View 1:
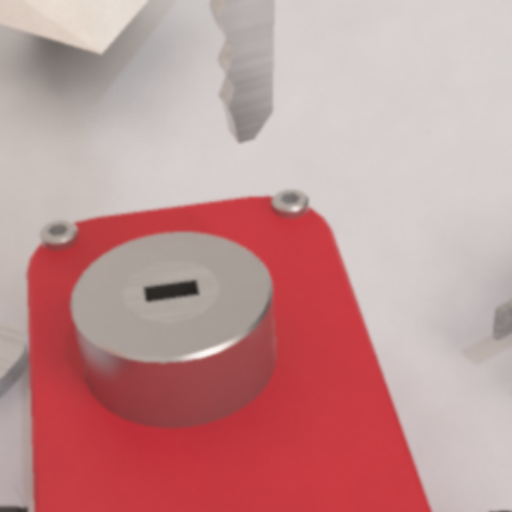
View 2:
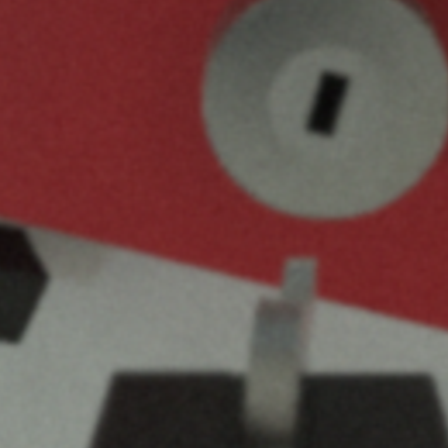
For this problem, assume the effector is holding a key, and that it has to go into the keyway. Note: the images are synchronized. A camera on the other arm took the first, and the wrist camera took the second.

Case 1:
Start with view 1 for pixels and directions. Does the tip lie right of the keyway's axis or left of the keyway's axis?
right
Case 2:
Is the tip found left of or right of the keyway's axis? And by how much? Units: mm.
10.5 mm right
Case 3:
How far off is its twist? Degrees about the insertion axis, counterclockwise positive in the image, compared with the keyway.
+15
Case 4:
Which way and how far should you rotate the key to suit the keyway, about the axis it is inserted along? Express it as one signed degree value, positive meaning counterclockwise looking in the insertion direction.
-15°
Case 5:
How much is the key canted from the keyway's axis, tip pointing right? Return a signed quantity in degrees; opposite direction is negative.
-3
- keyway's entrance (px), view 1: (171, 291)
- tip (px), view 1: (241, 135)
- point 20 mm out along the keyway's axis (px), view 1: (153, 158)
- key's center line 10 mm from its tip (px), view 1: (241, 58)
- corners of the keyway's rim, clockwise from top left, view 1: (143, 287), (196, 279), (199, 295), (145, 302)
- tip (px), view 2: (302, 267)
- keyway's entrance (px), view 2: (327, 104)
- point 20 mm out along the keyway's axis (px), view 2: (336, 164)
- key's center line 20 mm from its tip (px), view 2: (288, 355)
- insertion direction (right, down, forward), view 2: [-0.01, -0.35, 0.94]
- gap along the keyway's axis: 21.8 mm
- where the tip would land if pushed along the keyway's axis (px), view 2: (296, 192)
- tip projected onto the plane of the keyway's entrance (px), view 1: (251, 282)
